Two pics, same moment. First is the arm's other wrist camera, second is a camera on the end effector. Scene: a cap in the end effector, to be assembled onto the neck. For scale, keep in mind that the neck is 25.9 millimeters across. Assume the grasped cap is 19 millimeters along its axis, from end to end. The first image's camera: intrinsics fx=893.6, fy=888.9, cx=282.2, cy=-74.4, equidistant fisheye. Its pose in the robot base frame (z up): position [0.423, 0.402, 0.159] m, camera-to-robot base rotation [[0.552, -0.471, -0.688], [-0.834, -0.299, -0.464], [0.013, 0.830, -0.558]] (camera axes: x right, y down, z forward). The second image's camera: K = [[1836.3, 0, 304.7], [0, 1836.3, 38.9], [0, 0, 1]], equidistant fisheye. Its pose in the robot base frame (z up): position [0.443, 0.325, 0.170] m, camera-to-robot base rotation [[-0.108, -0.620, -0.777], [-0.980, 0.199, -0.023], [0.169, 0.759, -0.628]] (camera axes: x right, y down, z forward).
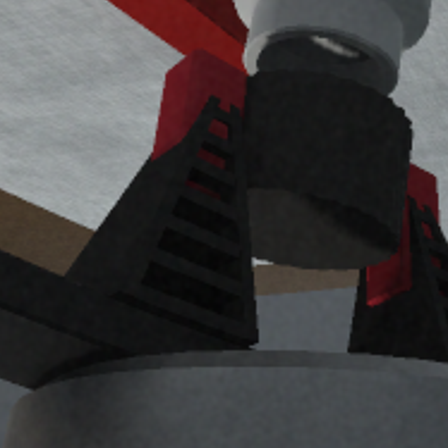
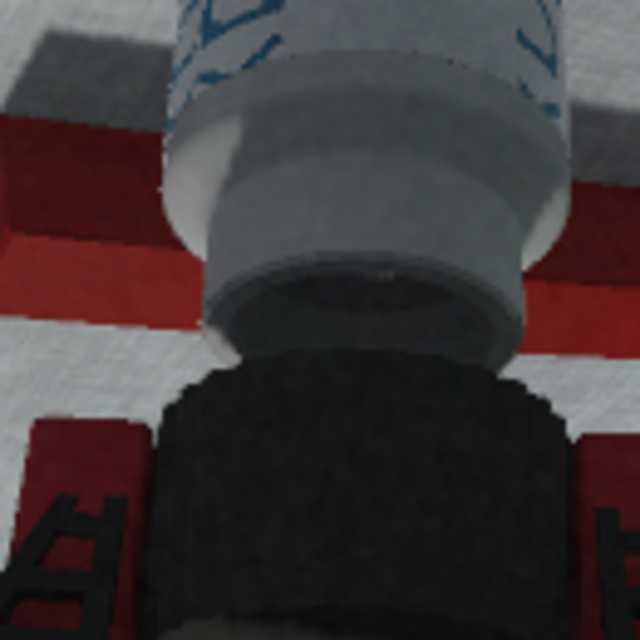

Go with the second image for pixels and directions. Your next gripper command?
It's lined up and straight, so slide it straight on.
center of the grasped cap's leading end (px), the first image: (313, 122)
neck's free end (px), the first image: (319, 73)
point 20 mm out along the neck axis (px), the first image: (300, 181)
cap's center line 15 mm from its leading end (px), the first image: (297, 207)
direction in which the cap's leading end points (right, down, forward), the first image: [0.18, -0.74, 0.64]
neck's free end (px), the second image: (361, 339)
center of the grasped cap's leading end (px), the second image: (364, 444)
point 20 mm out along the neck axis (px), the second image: (354, 572)
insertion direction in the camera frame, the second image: [0.04, -0.79, 0.62]
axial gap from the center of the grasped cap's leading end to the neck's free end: 9.2 mm
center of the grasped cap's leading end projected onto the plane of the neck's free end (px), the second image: (367, 340)
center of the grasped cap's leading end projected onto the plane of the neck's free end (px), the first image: (321, 74)
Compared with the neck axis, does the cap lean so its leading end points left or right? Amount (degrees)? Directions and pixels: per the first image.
right, 1°
